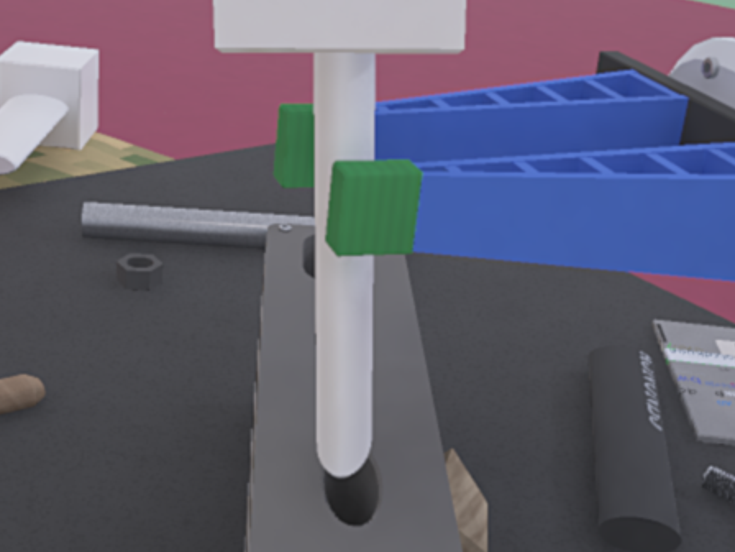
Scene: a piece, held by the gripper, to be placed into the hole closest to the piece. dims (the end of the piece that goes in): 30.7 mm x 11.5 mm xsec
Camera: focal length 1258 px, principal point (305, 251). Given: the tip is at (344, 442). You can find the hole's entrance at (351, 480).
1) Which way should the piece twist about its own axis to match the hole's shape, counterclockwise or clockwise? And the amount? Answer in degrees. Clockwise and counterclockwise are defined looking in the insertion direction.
5 degrees counterclockwise

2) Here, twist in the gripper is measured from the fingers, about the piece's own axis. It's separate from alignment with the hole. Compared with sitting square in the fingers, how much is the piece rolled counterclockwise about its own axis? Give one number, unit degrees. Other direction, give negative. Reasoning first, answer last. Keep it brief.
Across its tip, its midline runs from (321, 441) to (367, 443)
Square in the fingers, that would run from (322, 445) to (365, 439)
So it's rolled about 21° clockwise
Final answer: -21

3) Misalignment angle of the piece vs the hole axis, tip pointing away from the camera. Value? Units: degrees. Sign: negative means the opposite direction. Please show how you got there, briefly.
Tip at (344, 442)
50 mm back along its center line: (344, 220)
If it were straight, that would be at (368, 225)
The difference has a component of 4.5 px away from the camera
At about 1.9 px/mm, that's 4.5 / 1.9 = 2.4 mm
Its upper end leans asin(2.4 / 50) = 3° that way, so its tip points toward the camera
Final answer: -3

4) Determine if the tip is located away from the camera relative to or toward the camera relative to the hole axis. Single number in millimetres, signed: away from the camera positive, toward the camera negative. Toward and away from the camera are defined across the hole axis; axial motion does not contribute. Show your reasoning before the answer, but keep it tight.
Tip at (344, 442), hole at (351, 480)
Gap along the axis ≈ 9.1 mm
Pushed straight in, it lands at (340, 478)
Its miss has a component of 1.0 px away from the camera
Scale that way ≈ 2.61 px/mm
Offset = 1.0 / 2.61 = 0.4 mm
Final answer: 0.4

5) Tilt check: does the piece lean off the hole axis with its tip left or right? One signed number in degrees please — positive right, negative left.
6

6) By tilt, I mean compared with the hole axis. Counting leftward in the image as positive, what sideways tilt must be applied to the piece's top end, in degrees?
-6°

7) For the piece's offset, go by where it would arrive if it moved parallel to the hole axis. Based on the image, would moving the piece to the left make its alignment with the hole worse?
Yes

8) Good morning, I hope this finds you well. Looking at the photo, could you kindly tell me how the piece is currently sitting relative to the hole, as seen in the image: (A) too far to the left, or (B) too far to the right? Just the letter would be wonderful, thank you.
A

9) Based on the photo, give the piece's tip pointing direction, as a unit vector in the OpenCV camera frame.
[0.01, 0.94, 0.35]

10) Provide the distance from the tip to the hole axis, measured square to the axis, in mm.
2.5
